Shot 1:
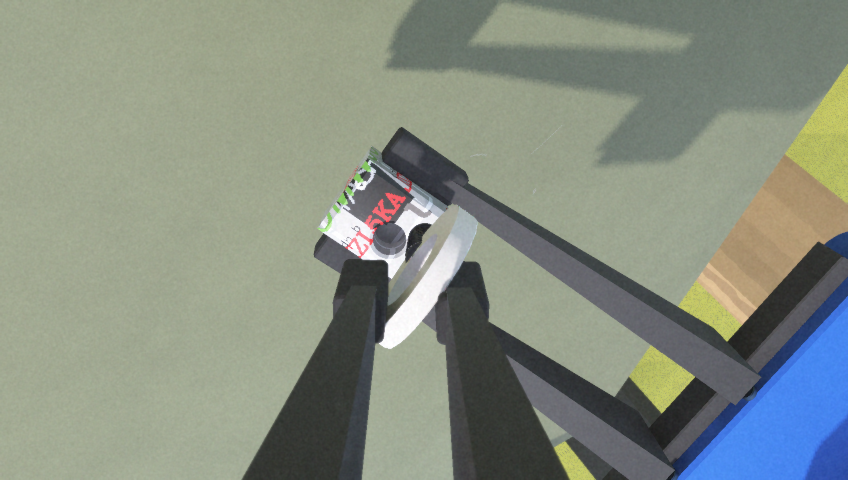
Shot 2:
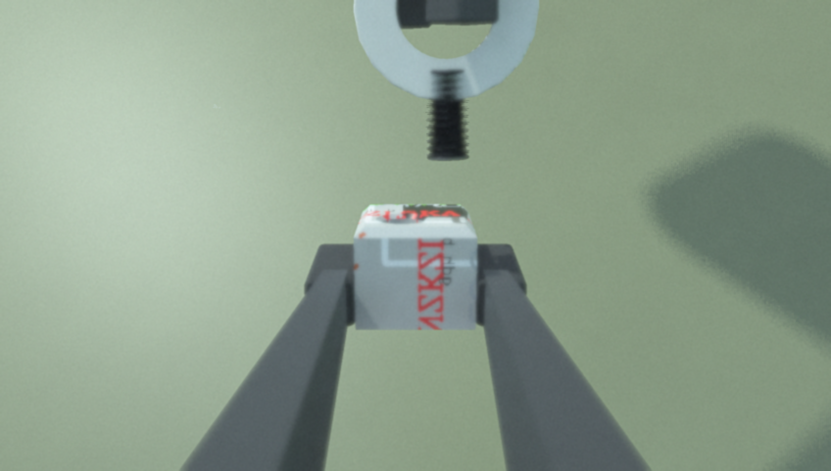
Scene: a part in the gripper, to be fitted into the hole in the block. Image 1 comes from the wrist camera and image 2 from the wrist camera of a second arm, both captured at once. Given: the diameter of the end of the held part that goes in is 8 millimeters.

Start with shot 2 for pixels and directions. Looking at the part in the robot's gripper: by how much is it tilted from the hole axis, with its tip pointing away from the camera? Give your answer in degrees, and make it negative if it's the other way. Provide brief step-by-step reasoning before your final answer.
If it were straight, the part would be seen about 83° from end-on
It's seen about 84° from end-on
Its back end leans 84 - 83 = 1° away from the camera, so its tip points toward the camera
Answer: -1

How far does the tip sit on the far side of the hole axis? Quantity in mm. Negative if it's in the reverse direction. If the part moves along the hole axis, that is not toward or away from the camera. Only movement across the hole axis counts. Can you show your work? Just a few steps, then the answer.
Shot 2: tip at [448, 158], hole at [402, 218]
Shot 1: tip at [424, 238], hole at [389, 240]
Let g be the gap along the axis, d the offset away from shot 2's camera, and s the offset to the right in shot 2
s ≈ 8.5 mm
In shot 2 it looks 10.8 mm out along the axis: 0.98 g + 0.2 d - 0.01 s = 10.8
In shot 1 it looks 8.2 mm across the axis (right is positive): -0.87 d + 0.49 s = 8.2
Solving: g = 12.1 mm, d = -4.6 mm
Answer: -4.6

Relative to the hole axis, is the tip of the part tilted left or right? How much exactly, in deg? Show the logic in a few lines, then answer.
Tip at [448, 158]
20 mm back along its center line: [446, 45]
If it were straight, that would be at [449, 45]
The difference has a component of 2.7 px left
At about 5.67 px/mm, that's 2.7 / 5.67 = 0.5 mm
Its back end leans asin(0.5 / 20) = 1° that way, so its tip points right
Answer: right, 1°

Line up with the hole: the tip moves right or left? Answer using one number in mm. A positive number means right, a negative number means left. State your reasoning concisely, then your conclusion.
Tip at [448, 158], hole at [402, 218]
Gap along the axis ≈ 12.1 mm
Pushed straight in, it lands at [447, 223]
Its miss has a component of 45.2 px right
Scale that way ≈ 5.31 px/mm
Offset = 45.2 / 5.31 = 8.5 mm
Answer: -8.5
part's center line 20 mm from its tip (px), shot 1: [422, 265]
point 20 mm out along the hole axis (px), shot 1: [386, 265]
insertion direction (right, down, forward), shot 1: [-0.01, -0.29, 0.96]
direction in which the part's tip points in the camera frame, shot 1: [0.03, -0.29, 0.96]
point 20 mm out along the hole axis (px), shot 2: [401, 112]
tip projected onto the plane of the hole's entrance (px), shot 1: [424, 224]

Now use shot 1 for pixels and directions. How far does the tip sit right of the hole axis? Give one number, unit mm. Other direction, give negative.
8.6

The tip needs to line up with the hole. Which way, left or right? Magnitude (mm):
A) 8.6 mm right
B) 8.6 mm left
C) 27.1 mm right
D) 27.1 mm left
B
